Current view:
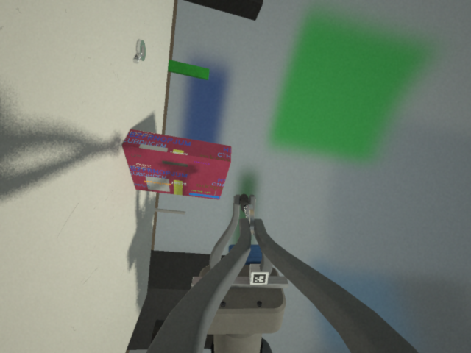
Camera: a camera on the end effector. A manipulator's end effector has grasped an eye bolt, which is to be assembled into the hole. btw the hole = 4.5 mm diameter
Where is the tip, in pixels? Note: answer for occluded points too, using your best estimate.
[246, 208]
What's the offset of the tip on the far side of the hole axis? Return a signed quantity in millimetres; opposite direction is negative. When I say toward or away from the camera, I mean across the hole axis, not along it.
-7
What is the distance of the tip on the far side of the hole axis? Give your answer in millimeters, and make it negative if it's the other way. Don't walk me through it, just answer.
-7
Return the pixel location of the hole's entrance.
[246, 207]
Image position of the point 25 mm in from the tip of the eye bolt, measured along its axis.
[251, 225]
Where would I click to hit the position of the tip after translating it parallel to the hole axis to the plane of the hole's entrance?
[244, 199]
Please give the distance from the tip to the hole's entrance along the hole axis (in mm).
19 mm
